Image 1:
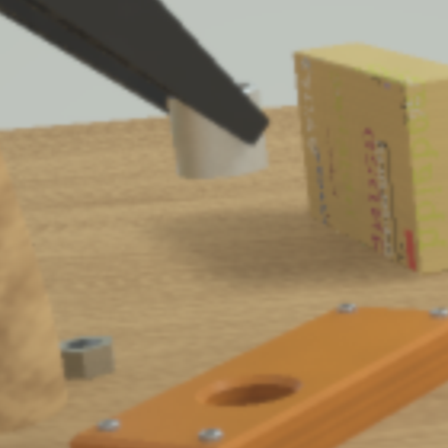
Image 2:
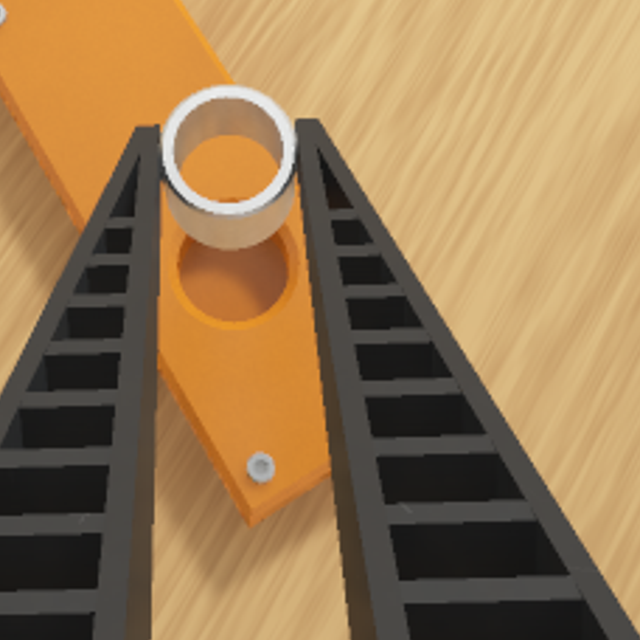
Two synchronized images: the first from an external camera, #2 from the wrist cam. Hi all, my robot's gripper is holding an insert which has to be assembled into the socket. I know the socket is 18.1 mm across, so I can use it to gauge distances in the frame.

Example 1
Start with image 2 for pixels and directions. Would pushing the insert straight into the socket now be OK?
Yes. It's lined up and straight, so slide it straight in.
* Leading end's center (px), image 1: [222, 169]
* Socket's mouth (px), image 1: [249, 390]
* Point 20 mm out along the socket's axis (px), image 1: [237, 291]
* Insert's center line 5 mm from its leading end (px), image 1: [219, 143]
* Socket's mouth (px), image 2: [233, 262]
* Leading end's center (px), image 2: [229, 184]
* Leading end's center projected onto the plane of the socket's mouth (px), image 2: [233, 263]
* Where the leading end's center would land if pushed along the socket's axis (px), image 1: [248, 390]
